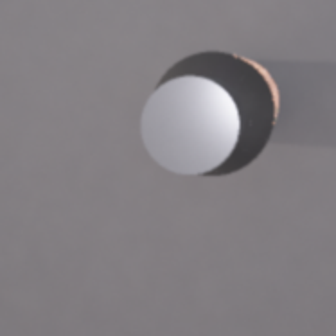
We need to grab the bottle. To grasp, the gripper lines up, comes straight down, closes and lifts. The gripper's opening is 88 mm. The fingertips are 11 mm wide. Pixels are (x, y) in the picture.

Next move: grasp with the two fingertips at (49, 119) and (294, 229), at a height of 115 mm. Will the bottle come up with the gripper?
No
